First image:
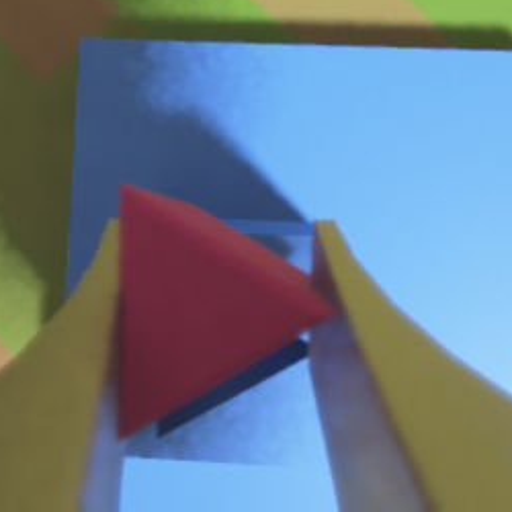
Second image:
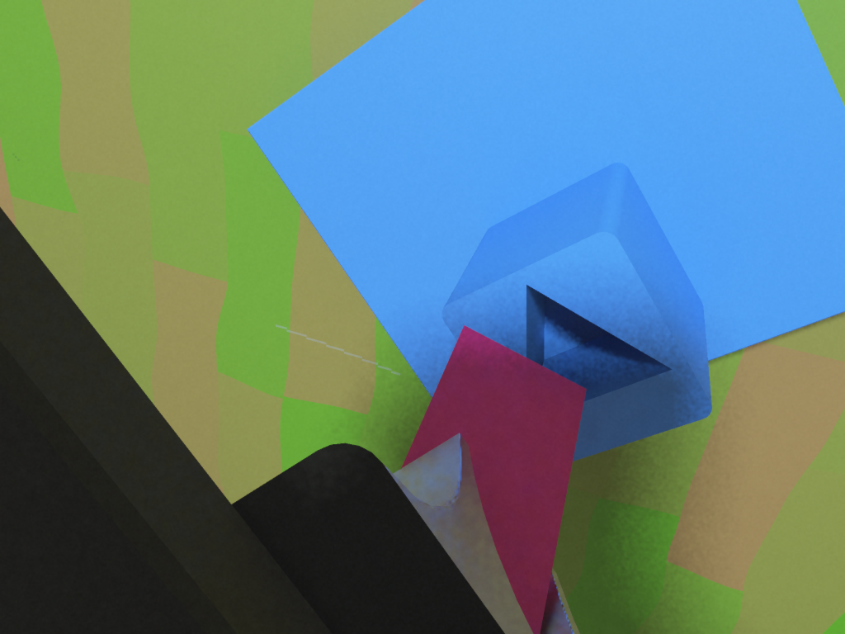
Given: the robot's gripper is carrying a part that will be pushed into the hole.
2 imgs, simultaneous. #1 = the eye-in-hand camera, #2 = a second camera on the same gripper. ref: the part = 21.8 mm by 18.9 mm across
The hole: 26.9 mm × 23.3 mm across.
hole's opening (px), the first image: (213, 345)
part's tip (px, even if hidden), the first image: (239, 284)
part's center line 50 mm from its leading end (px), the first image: (193, 309)
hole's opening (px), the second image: (573, 360)
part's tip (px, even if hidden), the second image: (509, 379)
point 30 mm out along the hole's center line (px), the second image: (548, 477)
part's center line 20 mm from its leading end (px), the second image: (481, 465)
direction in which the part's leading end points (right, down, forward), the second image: [0.29, -0.55, 0.78]
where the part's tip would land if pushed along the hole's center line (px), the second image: (514, 364)
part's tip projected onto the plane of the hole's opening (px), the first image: (239, 279)
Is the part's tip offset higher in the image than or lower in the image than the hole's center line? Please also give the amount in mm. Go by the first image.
higher, 9.2 mm
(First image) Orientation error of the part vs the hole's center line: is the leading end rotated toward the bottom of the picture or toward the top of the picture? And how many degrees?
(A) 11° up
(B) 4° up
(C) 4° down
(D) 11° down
C
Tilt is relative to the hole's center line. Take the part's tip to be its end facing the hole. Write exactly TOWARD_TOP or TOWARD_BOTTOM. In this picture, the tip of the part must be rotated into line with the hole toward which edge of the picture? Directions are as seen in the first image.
TOWARD_TOP
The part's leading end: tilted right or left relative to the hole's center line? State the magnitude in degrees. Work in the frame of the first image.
right, 5°
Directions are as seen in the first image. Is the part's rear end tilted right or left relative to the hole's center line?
left
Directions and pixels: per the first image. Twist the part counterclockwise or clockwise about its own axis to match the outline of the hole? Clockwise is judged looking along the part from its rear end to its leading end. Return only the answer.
clockwise
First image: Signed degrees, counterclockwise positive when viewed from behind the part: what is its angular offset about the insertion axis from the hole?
+2
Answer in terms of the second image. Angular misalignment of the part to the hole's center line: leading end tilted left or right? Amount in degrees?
0°
